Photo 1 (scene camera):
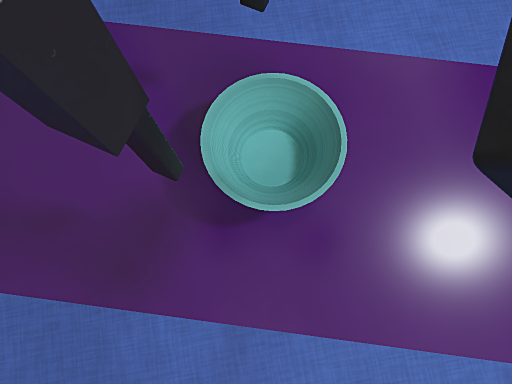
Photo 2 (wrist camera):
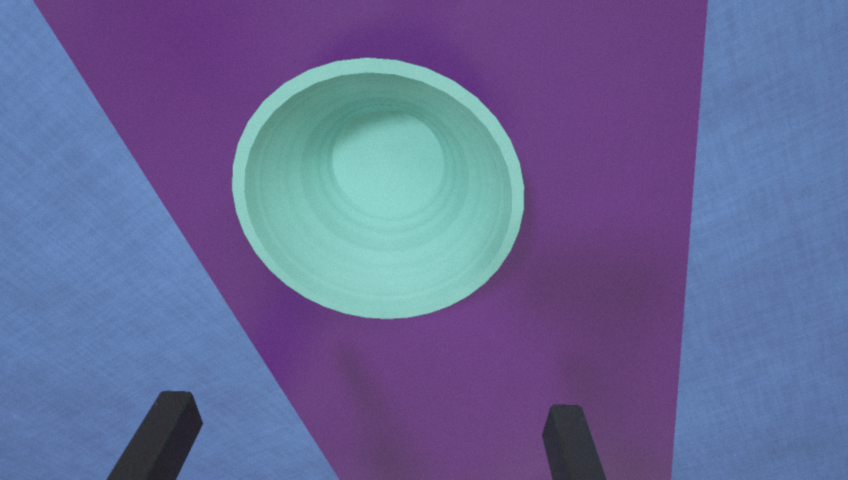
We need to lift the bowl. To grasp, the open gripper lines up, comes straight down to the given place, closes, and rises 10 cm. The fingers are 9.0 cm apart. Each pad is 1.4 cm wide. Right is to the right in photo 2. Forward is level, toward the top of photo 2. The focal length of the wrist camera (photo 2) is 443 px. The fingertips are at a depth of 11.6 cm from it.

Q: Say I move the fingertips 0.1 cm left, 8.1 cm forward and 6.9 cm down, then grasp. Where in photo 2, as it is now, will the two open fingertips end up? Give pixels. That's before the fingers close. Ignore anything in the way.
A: [224, 29] and [530, 43]

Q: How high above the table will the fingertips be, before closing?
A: 1.9 cm

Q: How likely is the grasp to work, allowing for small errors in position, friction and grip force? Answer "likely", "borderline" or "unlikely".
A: unlikely

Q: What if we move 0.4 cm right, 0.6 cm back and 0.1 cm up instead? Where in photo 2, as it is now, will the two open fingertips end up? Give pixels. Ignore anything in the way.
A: [218, 423] and [555, 435]

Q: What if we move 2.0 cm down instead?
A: [229, 351] and [530, 362]

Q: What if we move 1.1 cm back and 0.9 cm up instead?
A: [197, 463] and [545, 474]

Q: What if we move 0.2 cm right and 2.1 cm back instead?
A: [225, 454] and [539, 465]
